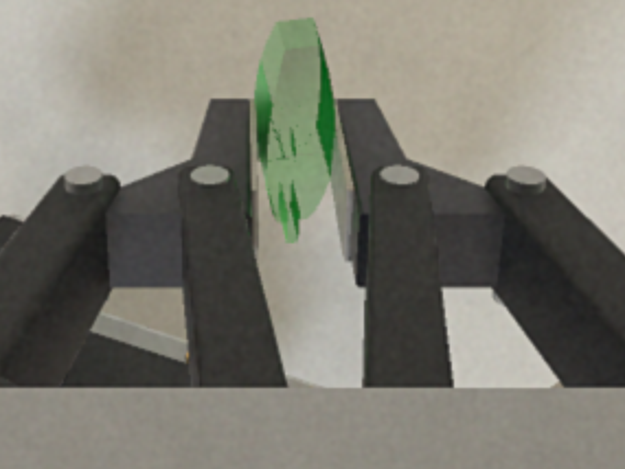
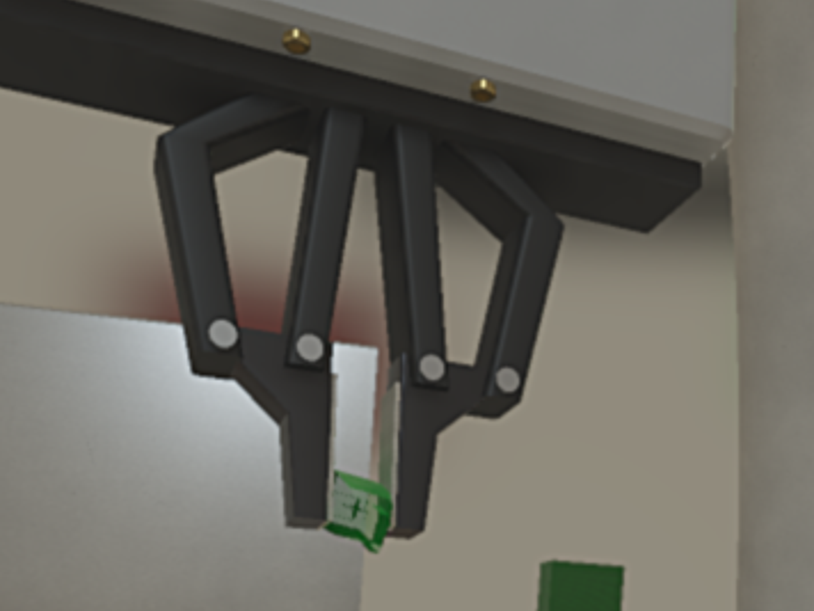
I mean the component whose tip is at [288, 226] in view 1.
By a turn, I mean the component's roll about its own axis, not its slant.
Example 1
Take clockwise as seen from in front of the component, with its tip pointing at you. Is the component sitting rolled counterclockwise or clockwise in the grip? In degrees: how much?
Clockwise, 10°

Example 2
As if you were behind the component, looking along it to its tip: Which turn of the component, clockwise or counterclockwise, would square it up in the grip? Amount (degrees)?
Clockwise, 10°

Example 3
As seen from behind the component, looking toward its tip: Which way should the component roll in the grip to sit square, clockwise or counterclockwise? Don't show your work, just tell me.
Clockwise
